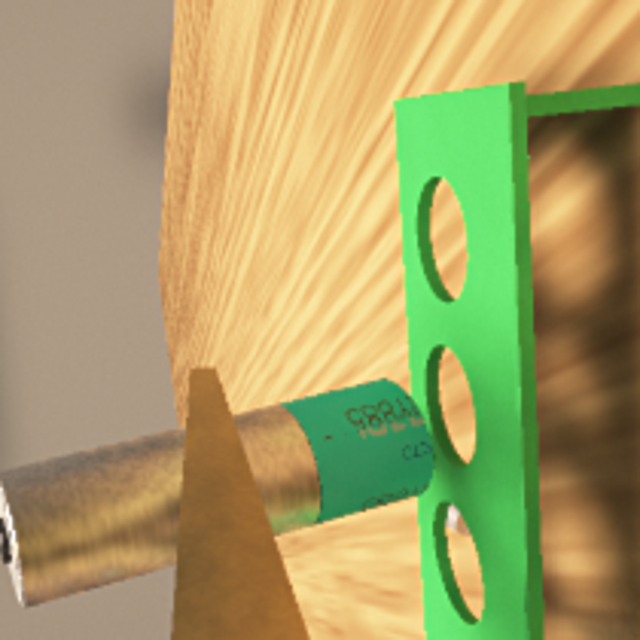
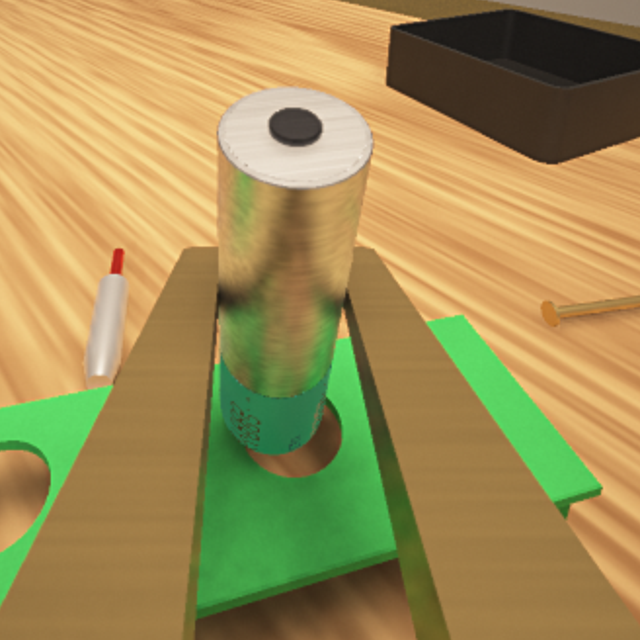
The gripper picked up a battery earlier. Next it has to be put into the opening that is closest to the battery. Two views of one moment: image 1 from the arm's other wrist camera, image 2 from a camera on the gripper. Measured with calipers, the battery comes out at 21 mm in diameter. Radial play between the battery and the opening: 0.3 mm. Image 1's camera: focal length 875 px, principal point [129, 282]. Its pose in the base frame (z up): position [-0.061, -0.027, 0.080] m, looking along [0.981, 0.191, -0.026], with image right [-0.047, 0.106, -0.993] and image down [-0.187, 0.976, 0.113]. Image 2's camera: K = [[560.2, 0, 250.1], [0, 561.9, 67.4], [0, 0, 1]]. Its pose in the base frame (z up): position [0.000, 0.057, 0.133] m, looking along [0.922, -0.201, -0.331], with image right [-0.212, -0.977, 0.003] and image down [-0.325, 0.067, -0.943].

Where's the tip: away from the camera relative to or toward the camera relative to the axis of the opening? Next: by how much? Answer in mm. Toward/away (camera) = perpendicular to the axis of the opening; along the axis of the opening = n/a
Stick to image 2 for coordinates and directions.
Toward, 1.6 mm
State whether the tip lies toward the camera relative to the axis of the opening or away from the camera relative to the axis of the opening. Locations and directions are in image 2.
Toward
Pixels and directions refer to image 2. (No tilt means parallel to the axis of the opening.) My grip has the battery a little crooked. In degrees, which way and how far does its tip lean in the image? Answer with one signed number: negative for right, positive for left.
2°
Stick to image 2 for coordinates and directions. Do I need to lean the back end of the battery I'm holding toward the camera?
No.
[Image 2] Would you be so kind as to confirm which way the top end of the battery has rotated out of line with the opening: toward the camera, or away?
Toward
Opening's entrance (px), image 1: [448, 405]
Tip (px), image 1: [398, 436]
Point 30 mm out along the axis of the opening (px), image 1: [279, 425]
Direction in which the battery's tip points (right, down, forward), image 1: [0.95, -0.18, 0.26]
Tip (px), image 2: [271, 397]
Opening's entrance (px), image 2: [290, 425]
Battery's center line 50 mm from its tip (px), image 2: [286, 231]
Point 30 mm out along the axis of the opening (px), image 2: [295, 310]
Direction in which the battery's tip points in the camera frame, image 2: [-0.02, 0.83, 0.55]
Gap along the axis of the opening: 9.2 mm
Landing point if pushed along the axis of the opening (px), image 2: [270, 430]
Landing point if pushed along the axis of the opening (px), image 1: [450, 430]
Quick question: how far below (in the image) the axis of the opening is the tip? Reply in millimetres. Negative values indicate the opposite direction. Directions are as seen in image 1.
4.2
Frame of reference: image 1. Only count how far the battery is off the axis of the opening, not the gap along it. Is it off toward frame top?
No
